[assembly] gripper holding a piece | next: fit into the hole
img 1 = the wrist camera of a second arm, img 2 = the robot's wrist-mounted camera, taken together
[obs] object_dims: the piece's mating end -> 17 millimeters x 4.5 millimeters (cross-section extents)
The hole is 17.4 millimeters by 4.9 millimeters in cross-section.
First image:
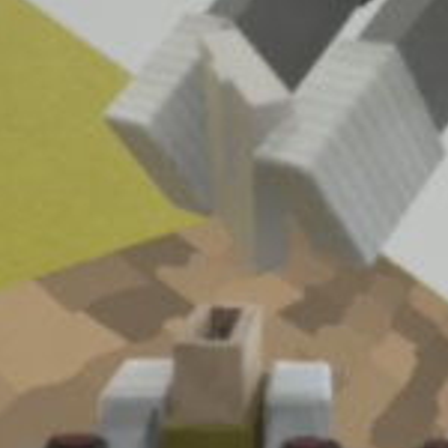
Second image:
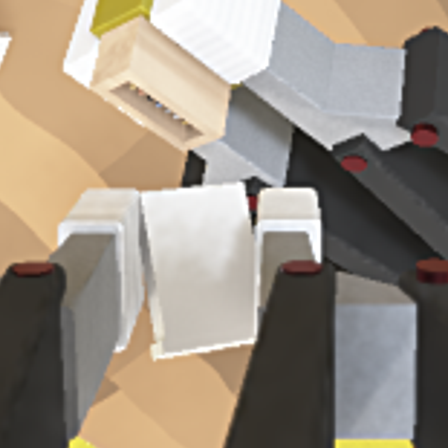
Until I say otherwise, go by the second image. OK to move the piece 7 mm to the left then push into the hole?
Not yet. Tilt the piece's tail end 19.9° to the left and 15.3° toward the viewer, pivoting on its leading end. Turn it 26.7° clockwise, as seen from its tail end. Then make that move, and guide it straight in.
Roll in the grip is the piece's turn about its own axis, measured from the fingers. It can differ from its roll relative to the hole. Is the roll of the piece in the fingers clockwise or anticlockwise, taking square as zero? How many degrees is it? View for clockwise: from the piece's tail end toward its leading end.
clockwise, 25.2°
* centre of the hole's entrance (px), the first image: (219,322)
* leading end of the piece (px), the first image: (247,236)
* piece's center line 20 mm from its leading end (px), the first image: (244,98)
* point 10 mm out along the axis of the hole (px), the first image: (218,251)
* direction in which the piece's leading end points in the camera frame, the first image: [-0.03, 0.76, 0.65]
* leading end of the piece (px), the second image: (187,190)
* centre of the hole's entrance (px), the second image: (157,113)
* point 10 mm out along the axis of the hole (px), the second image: (147,165)
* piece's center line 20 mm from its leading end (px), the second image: (211,318)
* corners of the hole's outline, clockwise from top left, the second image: (107,90), (129,81), (204,134), (183,142)
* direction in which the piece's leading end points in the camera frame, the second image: [-0.20, -0.95, 0.26]
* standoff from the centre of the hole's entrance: 13 mm
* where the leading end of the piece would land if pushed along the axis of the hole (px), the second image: (199,120)
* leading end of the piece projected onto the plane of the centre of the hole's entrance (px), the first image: (248,333)
